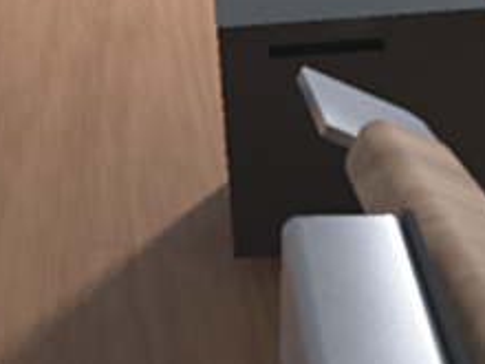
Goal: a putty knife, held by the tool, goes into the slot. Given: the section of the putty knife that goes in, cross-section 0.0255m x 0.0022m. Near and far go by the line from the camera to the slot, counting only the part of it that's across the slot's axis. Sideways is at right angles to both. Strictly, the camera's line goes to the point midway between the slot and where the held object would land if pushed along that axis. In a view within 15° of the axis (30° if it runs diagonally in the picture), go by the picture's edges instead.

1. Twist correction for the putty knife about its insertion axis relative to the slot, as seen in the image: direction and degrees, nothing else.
counterclockwise 28°
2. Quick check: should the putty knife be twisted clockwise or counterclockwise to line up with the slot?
counterclockwise
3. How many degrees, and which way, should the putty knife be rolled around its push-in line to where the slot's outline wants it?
28° counterclockwise.
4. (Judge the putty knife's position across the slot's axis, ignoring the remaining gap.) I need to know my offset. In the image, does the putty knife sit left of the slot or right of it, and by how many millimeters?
Right of it, 2 mm
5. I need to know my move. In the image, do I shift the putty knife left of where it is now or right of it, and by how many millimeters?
Left of it, 2 mm
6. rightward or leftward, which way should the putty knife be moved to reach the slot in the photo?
leftward
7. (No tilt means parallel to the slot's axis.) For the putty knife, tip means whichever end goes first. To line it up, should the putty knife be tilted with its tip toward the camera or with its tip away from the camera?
Tilt it 8° with its tip toward the camera.
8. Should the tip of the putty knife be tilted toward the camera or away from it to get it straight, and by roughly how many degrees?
Toward the camera, 8°
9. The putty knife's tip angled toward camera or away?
away
